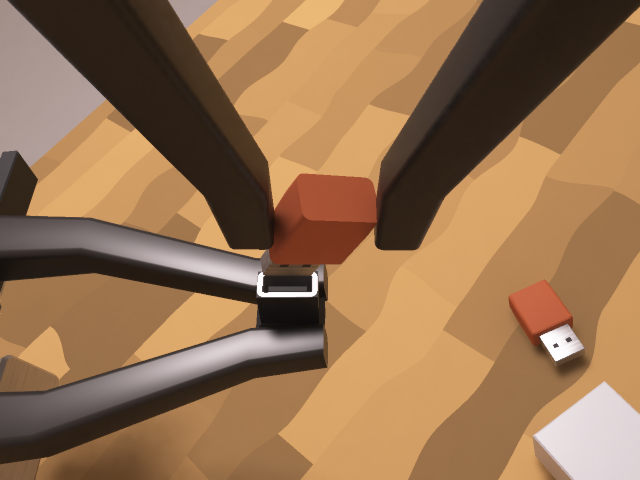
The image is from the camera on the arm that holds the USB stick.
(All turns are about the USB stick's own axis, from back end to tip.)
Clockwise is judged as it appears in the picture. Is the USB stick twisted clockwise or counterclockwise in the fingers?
Counterclockwise

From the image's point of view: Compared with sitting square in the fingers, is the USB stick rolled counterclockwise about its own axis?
Yes

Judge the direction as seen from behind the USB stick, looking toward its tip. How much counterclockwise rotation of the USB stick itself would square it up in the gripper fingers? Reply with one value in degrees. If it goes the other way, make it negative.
-10
